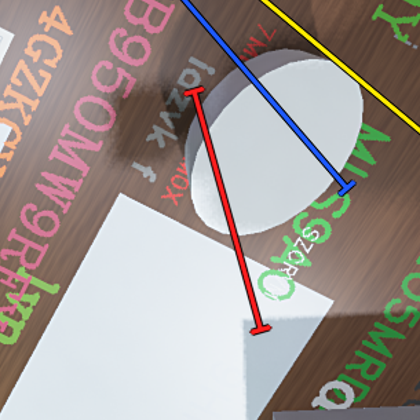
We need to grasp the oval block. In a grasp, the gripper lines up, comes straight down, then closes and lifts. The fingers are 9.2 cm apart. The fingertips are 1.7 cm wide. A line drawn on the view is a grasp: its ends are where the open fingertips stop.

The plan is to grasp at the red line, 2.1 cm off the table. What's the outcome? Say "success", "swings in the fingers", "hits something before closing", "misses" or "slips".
slips
